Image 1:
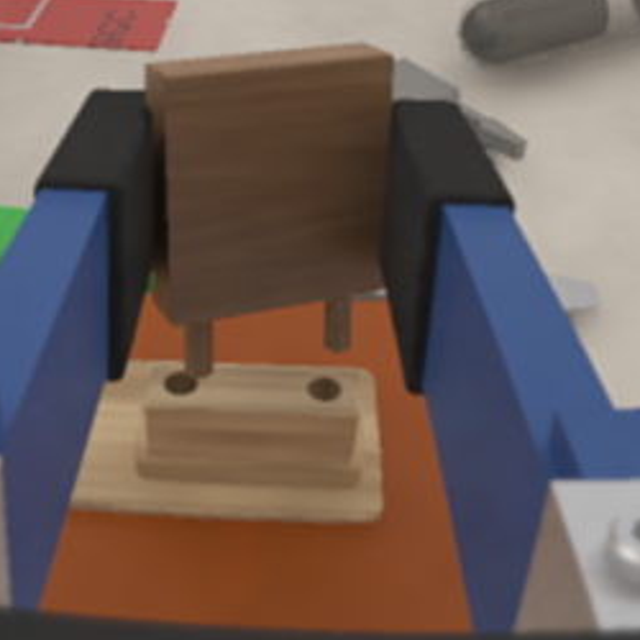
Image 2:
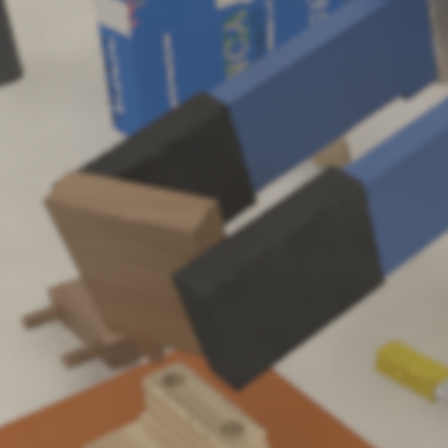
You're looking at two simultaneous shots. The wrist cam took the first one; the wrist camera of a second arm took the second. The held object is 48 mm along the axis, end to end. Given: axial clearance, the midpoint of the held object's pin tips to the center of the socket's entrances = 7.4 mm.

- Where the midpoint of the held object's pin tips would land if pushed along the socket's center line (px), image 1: (267, 393)
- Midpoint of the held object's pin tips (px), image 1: (269, 360)
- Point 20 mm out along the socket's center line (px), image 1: (256, 292)
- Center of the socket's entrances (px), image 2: (202, 403)
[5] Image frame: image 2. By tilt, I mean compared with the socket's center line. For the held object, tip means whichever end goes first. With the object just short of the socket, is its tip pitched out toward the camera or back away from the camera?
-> Back away from the camera
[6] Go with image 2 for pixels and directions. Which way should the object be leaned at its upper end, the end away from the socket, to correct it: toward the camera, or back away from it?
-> Back away from it
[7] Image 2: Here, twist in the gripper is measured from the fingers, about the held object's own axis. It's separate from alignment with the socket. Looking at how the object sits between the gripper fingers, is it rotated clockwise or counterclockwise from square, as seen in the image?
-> Counterclockwise
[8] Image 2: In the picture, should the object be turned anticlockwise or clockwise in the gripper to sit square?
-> clockwise
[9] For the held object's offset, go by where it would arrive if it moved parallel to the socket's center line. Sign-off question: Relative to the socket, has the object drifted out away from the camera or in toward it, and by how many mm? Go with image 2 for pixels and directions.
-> Out away from the camera, 2.9 mm
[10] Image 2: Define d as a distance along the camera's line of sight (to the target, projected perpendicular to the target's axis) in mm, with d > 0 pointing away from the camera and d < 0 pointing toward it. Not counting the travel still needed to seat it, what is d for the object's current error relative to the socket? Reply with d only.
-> 2.9
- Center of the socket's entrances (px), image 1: (252, 386)
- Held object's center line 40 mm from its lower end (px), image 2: (141, 233)
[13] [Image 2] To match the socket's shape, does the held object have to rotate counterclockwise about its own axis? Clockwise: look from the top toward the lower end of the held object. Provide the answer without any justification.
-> No
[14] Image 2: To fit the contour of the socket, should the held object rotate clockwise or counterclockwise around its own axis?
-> Clockwise
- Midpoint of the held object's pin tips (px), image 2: (198, 369)
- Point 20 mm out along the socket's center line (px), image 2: (194, 330)
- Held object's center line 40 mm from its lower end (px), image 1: (271, 114)
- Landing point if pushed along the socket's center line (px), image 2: (201, 395)
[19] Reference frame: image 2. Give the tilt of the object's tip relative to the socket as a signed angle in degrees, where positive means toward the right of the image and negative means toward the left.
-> +12°
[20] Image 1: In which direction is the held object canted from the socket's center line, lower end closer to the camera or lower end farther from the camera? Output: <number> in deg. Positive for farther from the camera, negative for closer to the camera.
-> -15
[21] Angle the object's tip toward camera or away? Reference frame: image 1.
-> away
